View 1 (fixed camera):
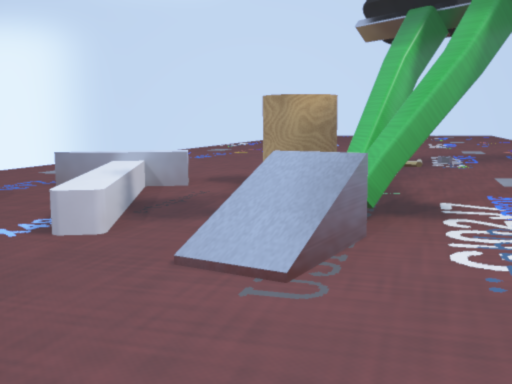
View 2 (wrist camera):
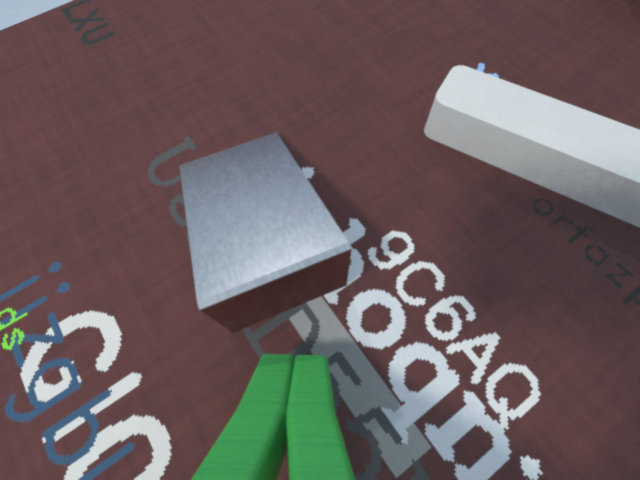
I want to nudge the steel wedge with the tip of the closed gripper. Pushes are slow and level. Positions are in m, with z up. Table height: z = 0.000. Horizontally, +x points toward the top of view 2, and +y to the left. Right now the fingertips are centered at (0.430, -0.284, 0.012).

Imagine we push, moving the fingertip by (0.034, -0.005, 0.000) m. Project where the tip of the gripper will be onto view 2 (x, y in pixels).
(315, 260)

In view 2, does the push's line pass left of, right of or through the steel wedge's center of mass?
Right of it

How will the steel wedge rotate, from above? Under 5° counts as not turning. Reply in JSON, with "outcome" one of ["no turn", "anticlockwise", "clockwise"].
{"outcome": "anticlockwise"}
